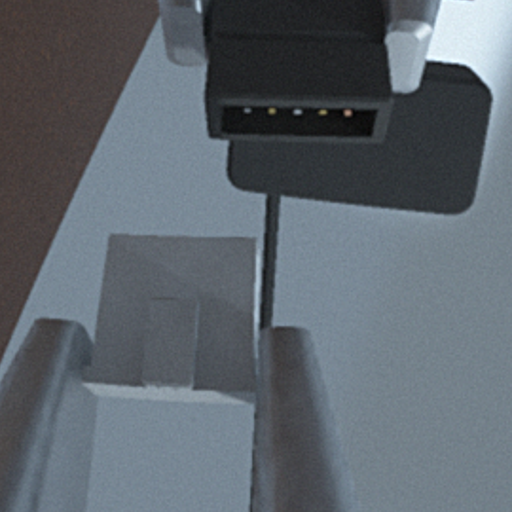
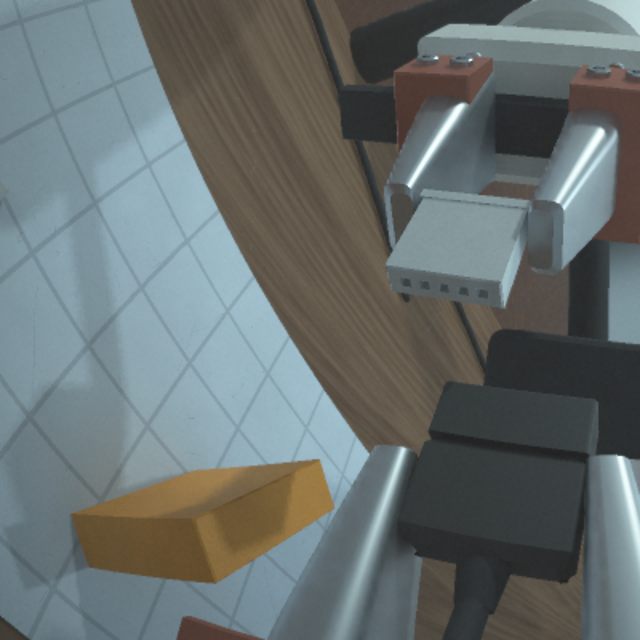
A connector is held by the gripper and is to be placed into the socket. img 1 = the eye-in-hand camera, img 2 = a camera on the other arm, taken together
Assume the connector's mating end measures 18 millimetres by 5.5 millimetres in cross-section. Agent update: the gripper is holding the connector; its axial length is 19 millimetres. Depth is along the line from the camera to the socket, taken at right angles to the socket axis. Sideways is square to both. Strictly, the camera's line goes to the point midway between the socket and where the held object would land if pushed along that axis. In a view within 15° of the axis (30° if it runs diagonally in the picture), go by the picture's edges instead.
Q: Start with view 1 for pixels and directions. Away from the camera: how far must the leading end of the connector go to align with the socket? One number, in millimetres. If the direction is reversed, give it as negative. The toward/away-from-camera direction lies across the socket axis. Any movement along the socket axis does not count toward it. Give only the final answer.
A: -12.1

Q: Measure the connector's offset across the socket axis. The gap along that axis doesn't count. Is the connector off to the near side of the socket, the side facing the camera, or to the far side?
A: far

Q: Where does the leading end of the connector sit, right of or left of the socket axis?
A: left

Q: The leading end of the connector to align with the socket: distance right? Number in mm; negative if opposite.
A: 12.7

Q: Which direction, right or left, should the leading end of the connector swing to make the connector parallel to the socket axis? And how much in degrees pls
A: 0.0°

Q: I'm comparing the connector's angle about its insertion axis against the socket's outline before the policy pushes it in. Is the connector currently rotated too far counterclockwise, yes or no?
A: Yes.

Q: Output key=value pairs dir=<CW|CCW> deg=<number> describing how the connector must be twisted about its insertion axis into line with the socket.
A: dir=CW deg=2.9
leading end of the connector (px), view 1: [185, 245]
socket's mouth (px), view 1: [297, 122]
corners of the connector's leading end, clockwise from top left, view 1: [109, 232], [257, 236], [259, 255], [119, 251]
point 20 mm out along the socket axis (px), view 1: [297, 280]
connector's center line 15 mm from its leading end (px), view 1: [175, 361]
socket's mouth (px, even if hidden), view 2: [523, 407]
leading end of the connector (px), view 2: [443, 288]
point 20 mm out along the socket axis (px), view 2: [549, 306]
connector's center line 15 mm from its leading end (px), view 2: [472, 223]
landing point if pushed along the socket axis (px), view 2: [418, 345]
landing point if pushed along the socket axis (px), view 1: [192, 169]
